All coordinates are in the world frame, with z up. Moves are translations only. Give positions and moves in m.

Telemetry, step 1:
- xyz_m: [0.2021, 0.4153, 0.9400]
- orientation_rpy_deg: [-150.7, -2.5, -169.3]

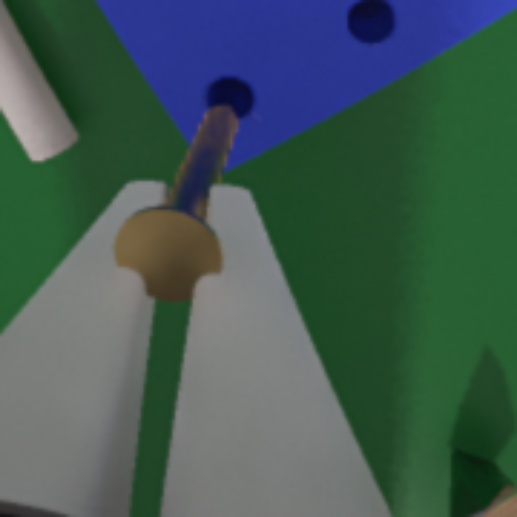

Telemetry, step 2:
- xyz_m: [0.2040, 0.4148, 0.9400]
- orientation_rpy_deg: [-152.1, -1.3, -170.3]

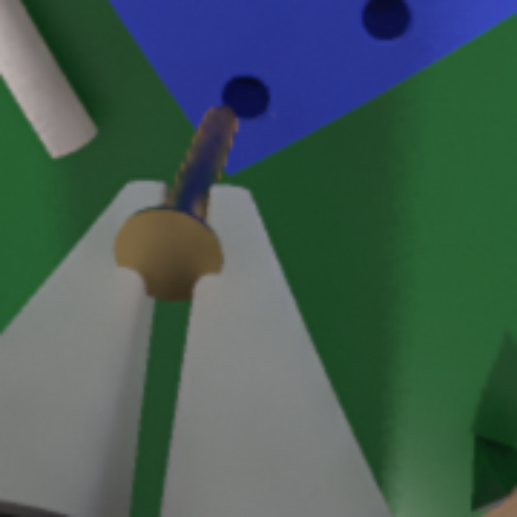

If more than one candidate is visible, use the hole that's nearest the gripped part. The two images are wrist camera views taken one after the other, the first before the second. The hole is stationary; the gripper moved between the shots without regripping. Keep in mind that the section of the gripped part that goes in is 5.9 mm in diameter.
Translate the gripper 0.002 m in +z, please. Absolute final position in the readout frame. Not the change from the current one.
[0.2040, 0.4148, 0.9420]
